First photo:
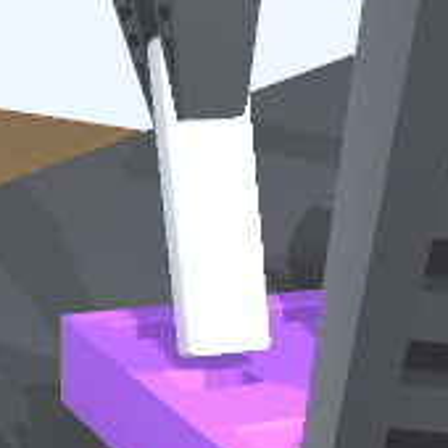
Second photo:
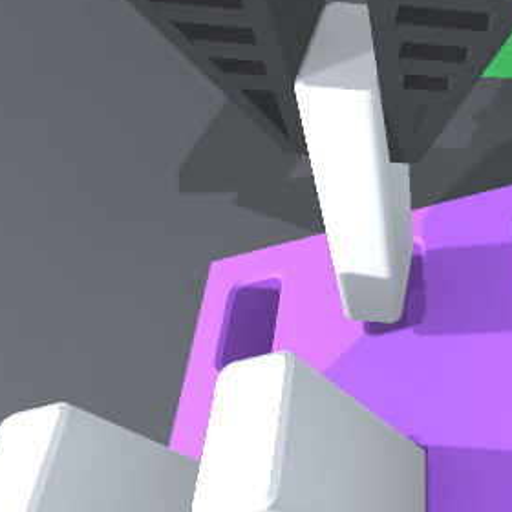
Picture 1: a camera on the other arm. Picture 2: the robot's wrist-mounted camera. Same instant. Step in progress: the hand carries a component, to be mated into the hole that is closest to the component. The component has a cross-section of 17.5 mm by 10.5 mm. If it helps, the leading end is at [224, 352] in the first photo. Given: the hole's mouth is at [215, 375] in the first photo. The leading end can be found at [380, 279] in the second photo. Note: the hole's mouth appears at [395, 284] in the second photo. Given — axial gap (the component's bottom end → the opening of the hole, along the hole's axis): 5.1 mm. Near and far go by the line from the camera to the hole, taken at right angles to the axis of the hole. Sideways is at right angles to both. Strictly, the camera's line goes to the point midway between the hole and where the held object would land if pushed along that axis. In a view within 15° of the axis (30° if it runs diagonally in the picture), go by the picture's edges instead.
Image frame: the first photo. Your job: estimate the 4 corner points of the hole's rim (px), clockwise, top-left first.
[164, 371], [241, 362], [266, 380], [188, 390]
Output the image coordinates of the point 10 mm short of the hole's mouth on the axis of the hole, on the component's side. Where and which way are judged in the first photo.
[218, 329]
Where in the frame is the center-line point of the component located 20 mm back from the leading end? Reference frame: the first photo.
[215, 252]
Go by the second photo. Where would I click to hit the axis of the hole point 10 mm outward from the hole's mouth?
[373, 260]
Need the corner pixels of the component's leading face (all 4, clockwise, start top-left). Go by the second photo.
[365, 241], [410, 245], [396, 321], [347, 317]
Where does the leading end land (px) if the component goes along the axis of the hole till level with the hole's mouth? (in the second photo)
[391, 291]
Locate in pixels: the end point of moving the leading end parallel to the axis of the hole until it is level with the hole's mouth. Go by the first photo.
[223, 376]
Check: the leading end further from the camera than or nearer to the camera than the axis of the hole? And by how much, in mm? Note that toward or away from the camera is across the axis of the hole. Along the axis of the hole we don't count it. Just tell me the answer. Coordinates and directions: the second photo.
nearer, 0.6 mm
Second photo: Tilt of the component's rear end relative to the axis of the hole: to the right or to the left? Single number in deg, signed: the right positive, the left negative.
16
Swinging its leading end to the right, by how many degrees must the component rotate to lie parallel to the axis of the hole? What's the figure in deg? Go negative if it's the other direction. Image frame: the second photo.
16
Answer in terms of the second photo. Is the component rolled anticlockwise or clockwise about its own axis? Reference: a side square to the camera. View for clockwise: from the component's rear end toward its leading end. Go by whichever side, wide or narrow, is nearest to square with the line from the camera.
clockwise
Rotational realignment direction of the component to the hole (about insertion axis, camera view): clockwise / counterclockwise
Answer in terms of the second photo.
counterclockwise
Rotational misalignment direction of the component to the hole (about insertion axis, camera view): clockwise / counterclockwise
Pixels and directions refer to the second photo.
clockwise
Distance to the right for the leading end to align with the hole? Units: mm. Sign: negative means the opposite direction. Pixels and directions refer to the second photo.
1.4
